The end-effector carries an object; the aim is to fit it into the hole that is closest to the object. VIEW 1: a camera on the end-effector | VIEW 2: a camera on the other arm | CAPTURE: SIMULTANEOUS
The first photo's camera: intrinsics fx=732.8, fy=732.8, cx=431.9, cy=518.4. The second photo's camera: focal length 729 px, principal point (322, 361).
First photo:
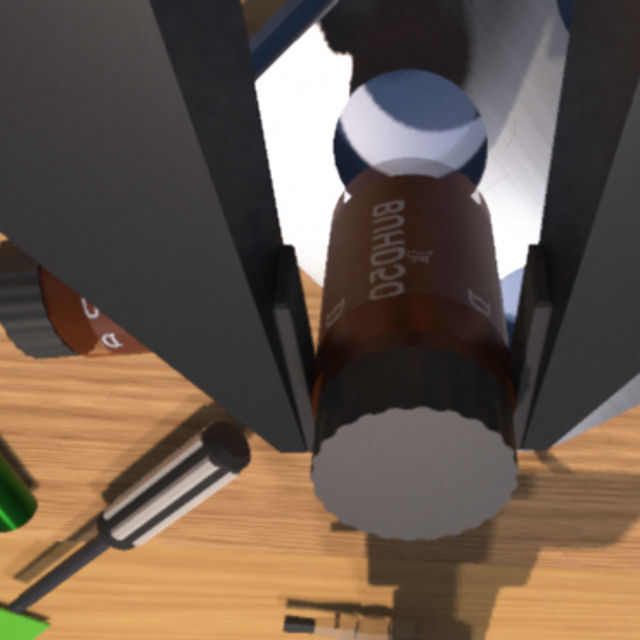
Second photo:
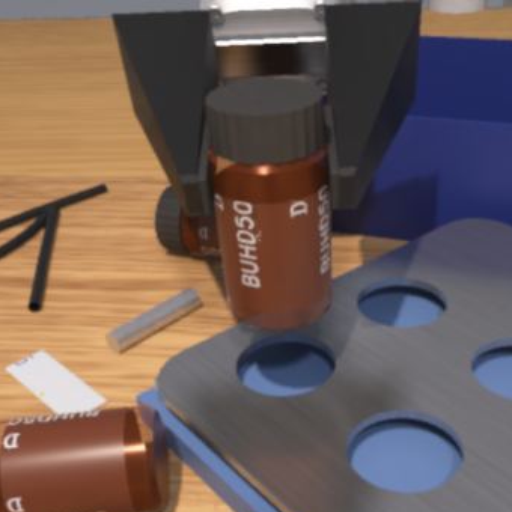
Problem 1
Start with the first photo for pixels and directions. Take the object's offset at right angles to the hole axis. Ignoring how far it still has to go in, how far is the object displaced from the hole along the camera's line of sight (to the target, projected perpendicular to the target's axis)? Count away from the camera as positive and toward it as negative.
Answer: +2.6 mm
